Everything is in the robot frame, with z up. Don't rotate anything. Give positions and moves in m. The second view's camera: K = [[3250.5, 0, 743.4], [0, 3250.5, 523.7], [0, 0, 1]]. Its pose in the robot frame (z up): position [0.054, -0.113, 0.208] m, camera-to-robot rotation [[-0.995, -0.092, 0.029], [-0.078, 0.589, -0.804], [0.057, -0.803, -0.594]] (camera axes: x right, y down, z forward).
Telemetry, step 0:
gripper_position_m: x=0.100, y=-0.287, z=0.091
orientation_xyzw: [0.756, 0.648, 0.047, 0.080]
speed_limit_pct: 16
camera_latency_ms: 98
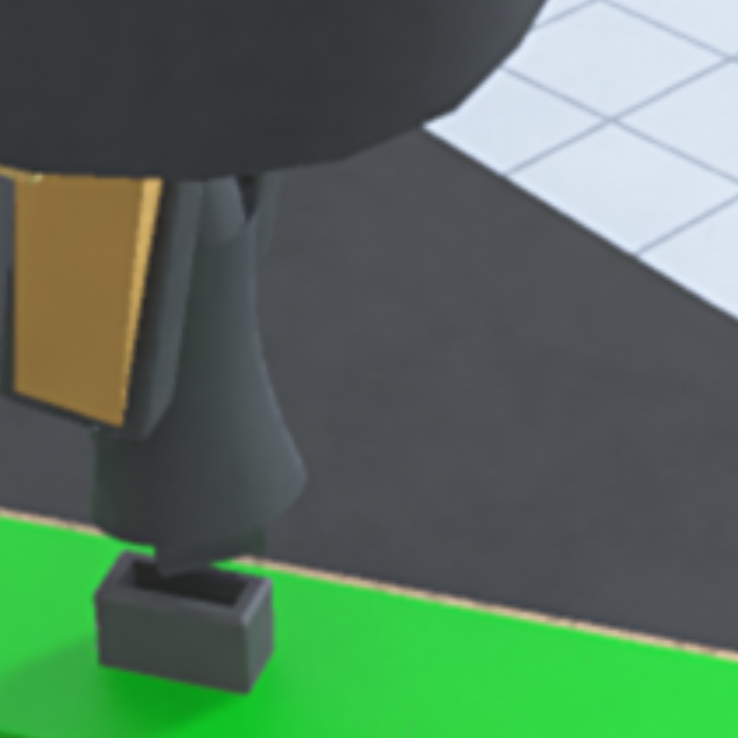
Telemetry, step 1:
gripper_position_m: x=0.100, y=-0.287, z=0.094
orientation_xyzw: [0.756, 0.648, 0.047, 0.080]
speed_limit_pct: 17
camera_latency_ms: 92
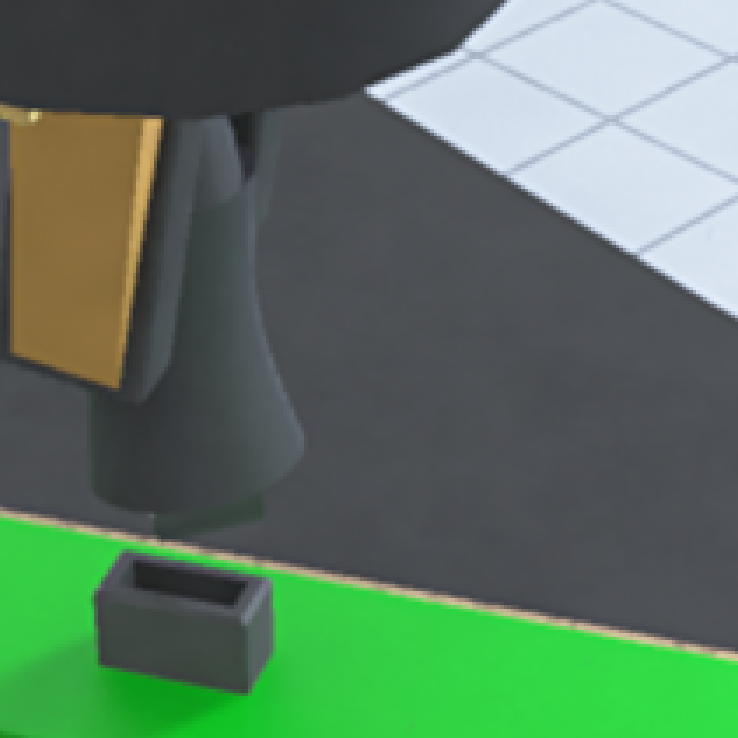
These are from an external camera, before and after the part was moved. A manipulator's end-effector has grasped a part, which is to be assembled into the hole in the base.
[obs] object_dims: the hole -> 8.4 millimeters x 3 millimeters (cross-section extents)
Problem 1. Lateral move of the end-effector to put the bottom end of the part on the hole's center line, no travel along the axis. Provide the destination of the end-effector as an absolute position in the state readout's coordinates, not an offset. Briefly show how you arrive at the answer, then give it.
Now at x=0.100, y=-0.287, z=0.094
Move by x=0.001, y=0.002, z=0.000
x: 0.100 + 0.001 = 0.101
y: -0.287 + 0.002 = -0.285
z: 0.094 + 0.000 = 0.094
Answer: x=0.101, y=-0.285, z=0.094
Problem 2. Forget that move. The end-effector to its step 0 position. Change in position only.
x=0.000, y=0.000, z=-0.003
